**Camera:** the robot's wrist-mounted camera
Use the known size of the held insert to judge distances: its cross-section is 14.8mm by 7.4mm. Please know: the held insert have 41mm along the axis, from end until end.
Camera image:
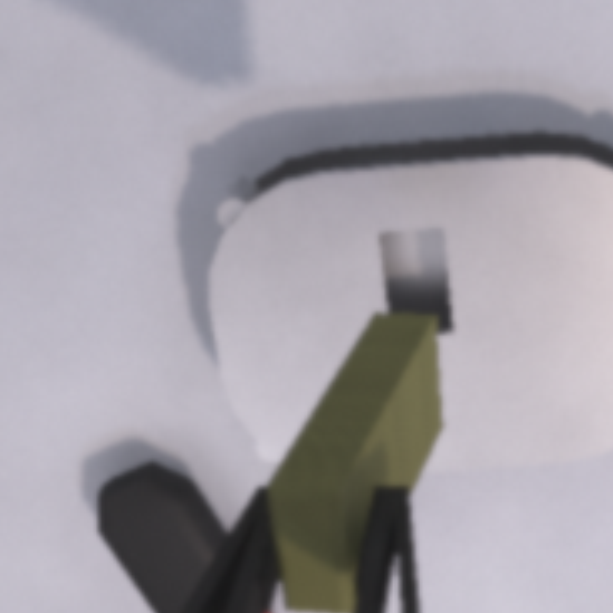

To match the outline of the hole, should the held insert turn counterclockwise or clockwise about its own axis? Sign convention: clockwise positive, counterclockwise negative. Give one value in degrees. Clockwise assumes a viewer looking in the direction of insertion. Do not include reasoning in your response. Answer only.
-2

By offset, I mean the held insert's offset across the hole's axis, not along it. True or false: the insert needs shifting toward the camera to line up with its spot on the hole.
False

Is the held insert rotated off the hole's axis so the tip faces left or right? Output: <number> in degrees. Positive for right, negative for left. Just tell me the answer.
12

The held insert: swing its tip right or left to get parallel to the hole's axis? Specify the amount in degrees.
12° left

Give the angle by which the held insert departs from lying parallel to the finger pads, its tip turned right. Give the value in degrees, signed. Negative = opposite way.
8

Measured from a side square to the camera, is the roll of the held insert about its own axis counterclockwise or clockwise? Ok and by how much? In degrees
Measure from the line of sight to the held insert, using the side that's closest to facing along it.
29° counterclockwise

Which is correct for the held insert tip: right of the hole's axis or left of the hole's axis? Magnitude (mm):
0.3 mm right
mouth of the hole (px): (416, 283)
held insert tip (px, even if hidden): (411, 366)
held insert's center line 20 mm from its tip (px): (365, 451)
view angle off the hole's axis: 24°
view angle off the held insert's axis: 31°
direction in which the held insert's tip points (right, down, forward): [0.13, -0.52, 0.85]
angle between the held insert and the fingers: 9°
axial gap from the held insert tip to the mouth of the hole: 42.1 mm
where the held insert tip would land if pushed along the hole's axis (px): (423, 231)
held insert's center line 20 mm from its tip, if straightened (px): (404, 452)
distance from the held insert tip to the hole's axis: 8.2 mm
